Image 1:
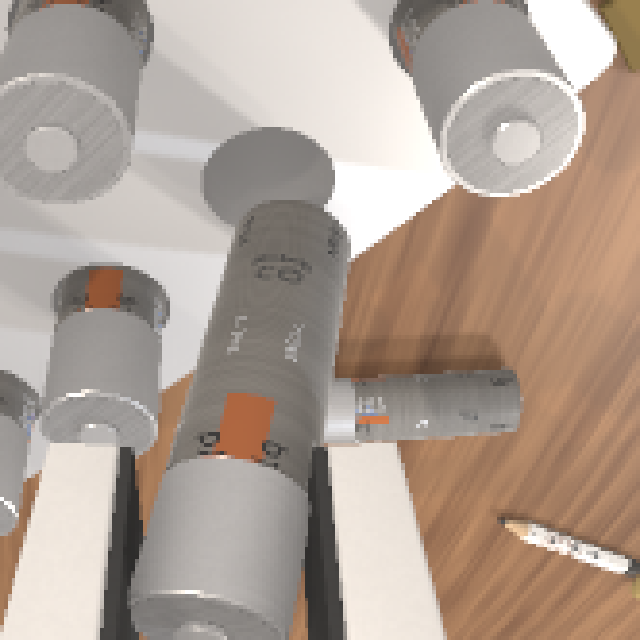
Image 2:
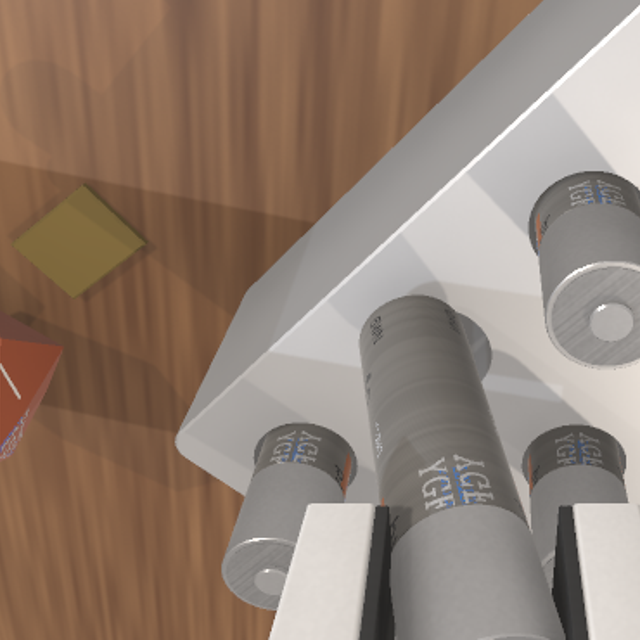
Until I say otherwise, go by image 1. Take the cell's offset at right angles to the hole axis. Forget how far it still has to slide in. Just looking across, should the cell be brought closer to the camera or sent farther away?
closer
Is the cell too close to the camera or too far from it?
Too far
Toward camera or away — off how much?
8.1 mm away from the camera.
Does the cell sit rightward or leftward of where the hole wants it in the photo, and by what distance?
Rightward, 2.7 mm
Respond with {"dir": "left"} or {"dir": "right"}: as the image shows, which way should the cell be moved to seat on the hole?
{"dir": "left"}
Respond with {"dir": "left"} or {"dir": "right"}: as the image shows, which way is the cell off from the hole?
{"dir": "right"}
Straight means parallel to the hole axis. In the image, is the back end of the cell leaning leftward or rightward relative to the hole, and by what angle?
Leftward, 12°
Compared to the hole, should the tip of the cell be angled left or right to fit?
Left.
